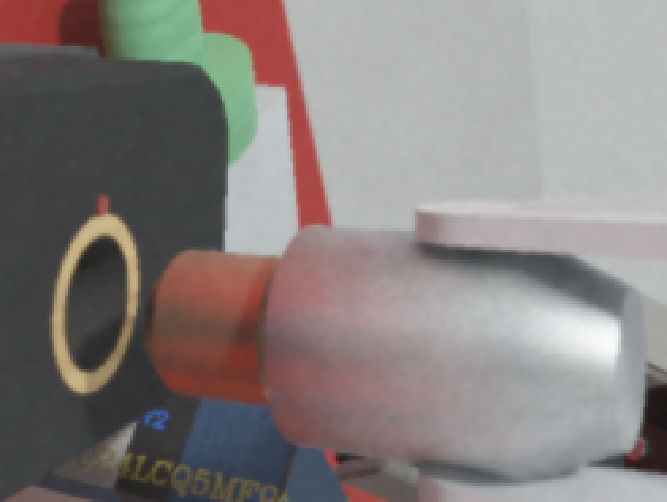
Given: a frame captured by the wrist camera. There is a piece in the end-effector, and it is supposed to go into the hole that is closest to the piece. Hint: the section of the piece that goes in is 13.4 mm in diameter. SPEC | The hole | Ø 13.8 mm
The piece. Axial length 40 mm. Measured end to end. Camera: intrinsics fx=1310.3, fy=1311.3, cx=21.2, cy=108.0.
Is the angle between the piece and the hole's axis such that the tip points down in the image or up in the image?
Down
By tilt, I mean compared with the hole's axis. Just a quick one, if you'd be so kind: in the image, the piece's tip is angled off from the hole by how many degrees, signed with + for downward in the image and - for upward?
+3°
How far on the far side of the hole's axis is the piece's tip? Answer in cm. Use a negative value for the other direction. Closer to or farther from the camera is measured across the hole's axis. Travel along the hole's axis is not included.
-0.17
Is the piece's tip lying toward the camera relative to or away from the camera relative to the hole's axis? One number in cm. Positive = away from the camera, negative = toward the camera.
-0.17
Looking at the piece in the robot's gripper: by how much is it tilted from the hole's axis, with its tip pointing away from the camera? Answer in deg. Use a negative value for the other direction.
4
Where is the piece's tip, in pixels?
[168, 319]
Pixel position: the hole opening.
[97, 303]
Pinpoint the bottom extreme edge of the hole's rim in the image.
[86, 373]
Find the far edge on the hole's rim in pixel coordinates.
[127, 308]
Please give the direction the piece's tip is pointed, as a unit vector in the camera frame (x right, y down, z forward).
[-0.82, 0.00, 0.57]
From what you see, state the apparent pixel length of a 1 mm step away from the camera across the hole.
4.6
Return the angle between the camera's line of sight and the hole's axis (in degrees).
63°
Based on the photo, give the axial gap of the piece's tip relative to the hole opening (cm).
0.85 cm
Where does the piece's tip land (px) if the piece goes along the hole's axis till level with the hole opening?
[89, 306]
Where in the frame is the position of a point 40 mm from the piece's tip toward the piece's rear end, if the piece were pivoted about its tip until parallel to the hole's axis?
[634, 398]
